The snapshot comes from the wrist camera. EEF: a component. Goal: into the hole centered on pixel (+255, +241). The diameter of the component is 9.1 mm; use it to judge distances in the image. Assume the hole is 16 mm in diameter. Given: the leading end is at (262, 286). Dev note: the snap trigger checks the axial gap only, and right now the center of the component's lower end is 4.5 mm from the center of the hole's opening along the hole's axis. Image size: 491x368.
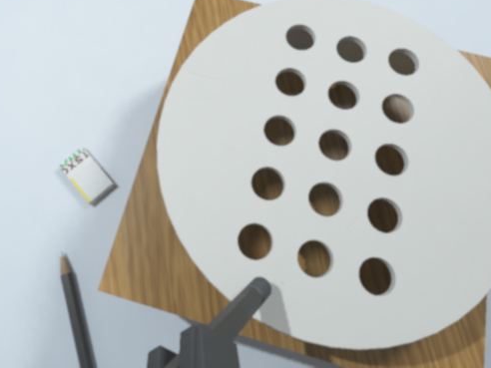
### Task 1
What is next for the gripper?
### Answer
Swing the component's tail end 29° to the right and 17° toward the top of the picture, pivoting on its leading end. Move the component 18.5 mm toward the top of the picture. Then push it straight in.

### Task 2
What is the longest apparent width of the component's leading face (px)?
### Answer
18

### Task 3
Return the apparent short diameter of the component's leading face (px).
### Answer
15

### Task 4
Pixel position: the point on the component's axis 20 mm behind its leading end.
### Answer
(244, 306)

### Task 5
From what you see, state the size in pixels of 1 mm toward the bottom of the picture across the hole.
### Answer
2.3

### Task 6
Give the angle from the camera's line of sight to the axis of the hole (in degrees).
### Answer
9

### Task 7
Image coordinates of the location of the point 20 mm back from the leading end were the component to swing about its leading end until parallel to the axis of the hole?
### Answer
(270, 290)

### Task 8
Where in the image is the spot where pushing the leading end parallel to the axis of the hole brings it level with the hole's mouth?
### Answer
(260, 285)

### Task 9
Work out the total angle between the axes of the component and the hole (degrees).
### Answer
34
